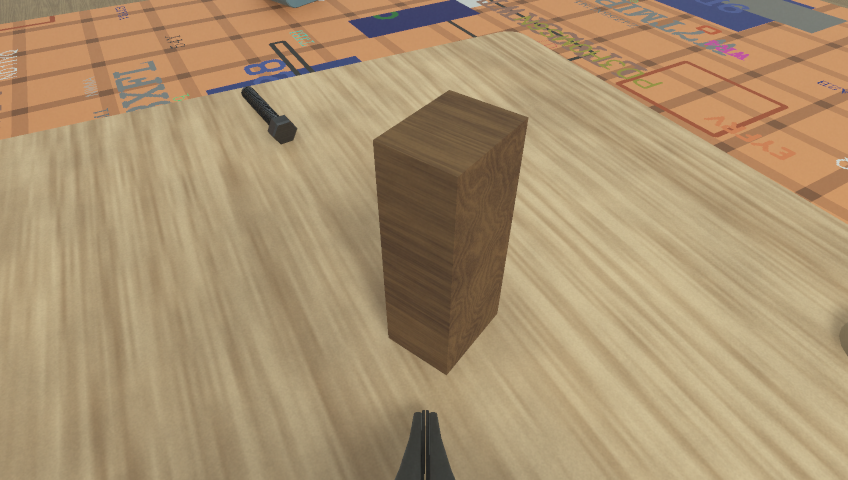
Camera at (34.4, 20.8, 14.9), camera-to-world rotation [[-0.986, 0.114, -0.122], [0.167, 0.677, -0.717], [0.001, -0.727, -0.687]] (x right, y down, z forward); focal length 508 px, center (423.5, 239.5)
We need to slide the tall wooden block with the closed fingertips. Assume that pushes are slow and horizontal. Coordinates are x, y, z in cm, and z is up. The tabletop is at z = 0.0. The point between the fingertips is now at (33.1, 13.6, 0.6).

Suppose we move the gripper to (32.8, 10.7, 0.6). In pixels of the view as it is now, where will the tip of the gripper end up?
(418, 339)

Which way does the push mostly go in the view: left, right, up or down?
up

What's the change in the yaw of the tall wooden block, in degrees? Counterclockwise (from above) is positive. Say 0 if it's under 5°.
-9

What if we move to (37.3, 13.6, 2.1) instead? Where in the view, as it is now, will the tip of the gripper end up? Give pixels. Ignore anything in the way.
(269, 419)
